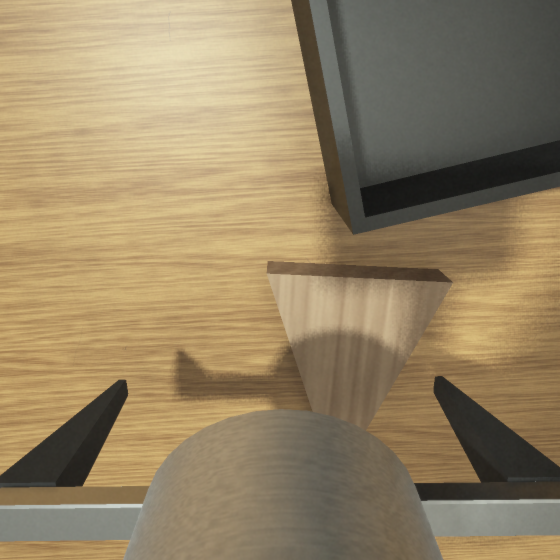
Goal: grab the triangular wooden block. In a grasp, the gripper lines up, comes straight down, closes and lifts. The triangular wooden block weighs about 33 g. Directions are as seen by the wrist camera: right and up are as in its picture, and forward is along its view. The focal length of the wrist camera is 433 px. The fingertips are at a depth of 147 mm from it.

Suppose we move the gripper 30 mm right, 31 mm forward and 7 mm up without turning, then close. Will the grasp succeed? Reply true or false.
true

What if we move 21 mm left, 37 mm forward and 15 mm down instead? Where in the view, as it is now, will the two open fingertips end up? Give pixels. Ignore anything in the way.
(109, 400) and (354, 397)

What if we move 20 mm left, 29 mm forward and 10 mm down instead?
(102, 394) and (358, 392)
